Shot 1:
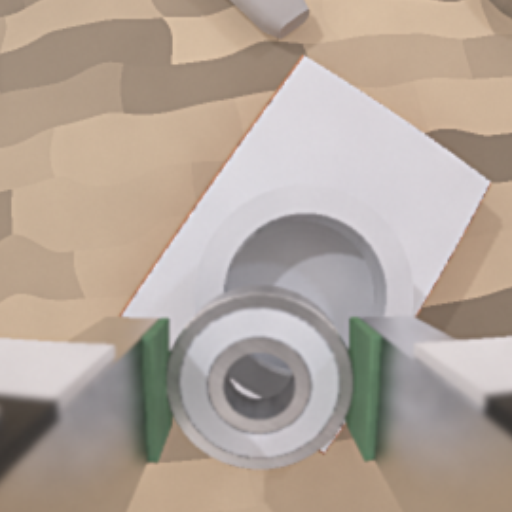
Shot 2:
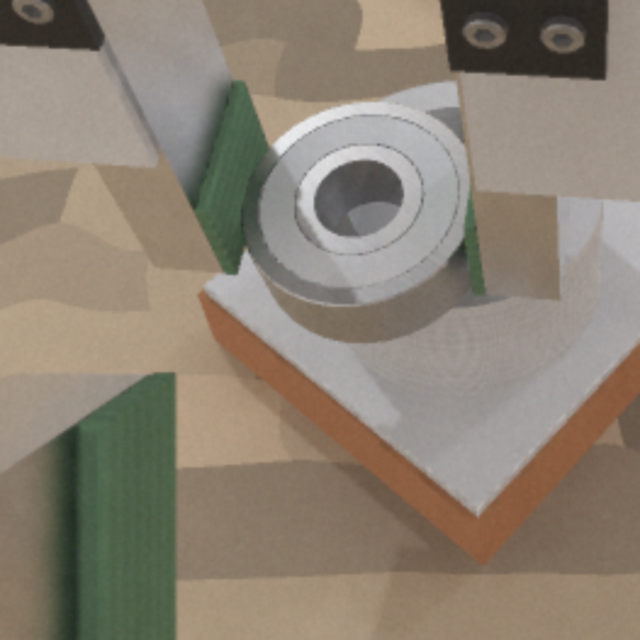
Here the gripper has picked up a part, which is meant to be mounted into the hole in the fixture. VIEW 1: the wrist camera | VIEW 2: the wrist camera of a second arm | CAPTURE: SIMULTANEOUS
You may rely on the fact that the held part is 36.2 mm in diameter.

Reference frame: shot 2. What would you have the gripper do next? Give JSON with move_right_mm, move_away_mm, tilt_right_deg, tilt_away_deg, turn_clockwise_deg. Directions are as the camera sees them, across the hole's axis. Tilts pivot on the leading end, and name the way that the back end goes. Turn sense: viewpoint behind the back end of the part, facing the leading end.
{"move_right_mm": 14.3, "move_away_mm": 12.2, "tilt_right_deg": 5, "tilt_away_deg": 7, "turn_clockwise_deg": 0}
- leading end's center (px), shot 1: (260, 368)
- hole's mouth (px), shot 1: (306, 295)
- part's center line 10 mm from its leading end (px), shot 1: (259, 383)
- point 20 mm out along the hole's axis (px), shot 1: (319, 295)
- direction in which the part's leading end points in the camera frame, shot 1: [0.05, -0.01, 1.00]
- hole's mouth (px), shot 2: (455, 185)
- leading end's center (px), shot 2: (373, 238)
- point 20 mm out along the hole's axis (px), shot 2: (446, 102)
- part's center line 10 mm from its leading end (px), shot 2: (361, 206)
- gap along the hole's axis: 0.0042 m
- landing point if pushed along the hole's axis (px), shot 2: (376, 254)
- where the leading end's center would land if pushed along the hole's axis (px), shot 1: (259, 365)
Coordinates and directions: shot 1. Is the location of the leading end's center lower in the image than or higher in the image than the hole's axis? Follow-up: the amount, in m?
0.0156 m lower
